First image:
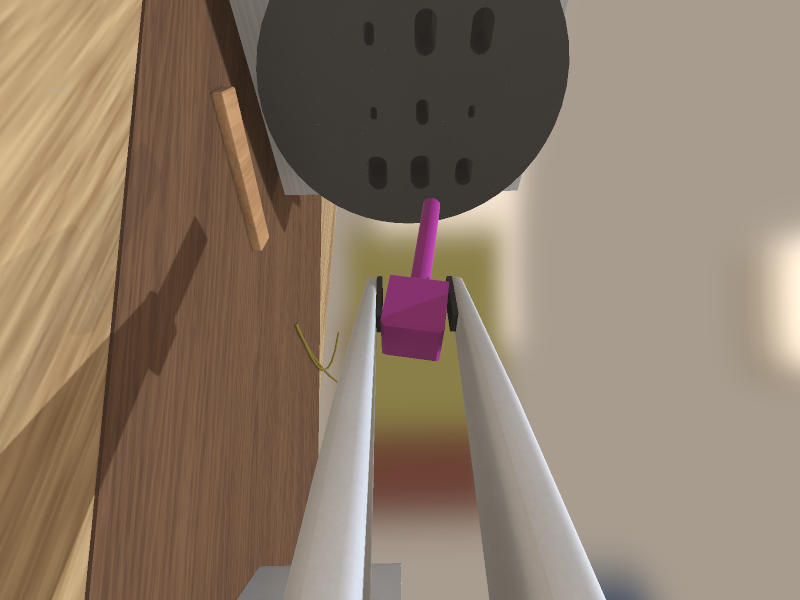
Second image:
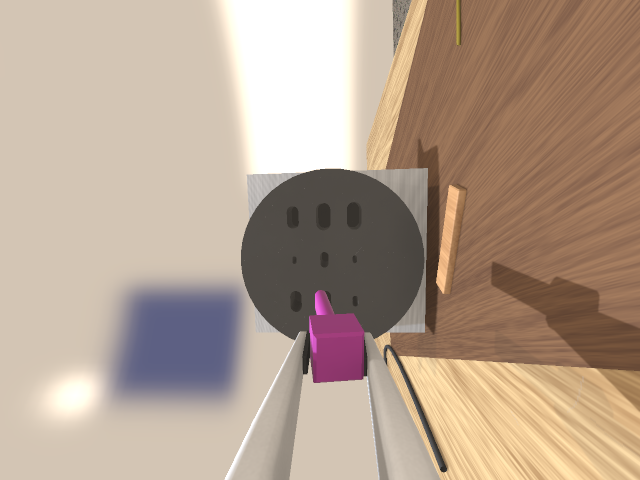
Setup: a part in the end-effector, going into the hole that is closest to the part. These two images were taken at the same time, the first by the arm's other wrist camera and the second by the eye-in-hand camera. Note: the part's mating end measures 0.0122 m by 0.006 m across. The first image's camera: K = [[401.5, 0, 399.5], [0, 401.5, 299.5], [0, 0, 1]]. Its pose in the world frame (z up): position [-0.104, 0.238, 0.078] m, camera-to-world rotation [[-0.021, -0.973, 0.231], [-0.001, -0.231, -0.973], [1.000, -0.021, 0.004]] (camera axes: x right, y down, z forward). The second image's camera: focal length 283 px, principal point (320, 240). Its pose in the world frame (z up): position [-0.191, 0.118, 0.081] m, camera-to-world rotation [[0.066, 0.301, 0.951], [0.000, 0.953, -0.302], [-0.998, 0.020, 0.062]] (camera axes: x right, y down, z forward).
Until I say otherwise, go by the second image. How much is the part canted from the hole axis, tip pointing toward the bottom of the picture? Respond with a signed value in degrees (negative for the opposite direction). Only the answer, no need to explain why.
0
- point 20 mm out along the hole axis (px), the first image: (424, 133)
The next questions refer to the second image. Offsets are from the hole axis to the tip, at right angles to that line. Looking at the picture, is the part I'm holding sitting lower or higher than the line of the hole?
lower
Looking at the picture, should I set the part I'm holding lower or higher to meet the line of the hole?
higher
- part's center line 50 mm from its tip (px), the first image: (414, 322)
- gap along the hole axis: 8.28 cm
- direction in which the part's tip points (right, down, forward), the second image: [-0.10, -0.12, 0.99]
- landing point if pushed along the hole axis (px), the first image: (419, 100)
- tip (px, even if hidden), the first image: (431, 210)
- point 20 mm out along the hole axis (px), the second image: (323, 264)
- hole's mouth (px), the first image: (422, 112)
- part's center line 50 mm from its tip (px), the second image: (335, 347)
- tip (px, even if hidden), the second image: (320, 300)
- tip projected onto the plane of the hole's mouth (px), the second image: (326, 266)
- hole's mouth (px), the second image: (324, 259)
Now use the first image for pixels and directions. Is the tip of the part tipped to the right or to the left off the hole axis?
right
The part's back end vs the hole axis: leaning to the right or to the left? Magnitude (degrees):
left, 9°
